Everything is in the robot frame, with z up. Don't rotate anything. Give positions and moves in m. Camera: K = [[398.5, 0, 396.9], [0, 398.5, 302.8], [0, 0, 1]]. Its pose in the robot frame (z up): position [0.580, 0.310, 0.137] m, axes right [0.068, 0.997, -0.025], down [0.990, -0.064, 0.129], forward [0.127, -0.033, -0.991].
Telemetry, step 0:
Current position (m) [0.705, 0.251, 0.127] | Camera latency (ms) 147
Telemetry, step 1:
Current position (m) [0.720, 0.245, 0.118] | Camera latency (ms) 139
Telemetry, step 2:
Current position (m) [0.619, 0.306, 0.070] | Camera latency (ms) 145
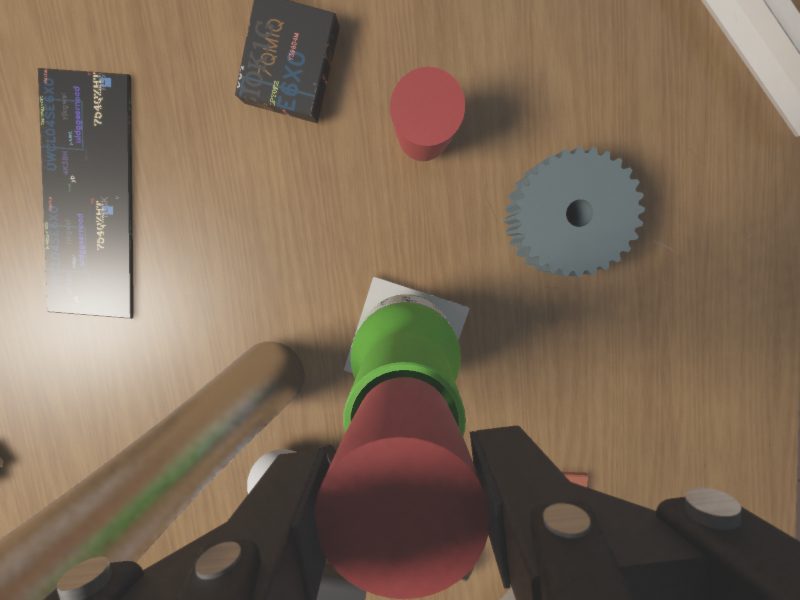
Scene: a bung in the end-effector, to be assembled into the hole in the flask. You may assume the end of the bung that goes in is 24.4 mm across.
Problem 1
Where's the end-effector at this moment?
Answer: [0.619, 0.306, 0.070]

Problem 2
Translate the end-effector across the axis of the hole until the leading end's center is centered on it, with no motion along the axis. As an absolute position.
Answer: [0.619, 0.306, 0.070]

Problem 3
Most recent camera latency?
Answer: 145 ms

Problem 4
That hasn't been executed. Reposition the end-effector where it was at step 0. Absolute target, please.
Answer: [0.705, 0.251, 0.127]
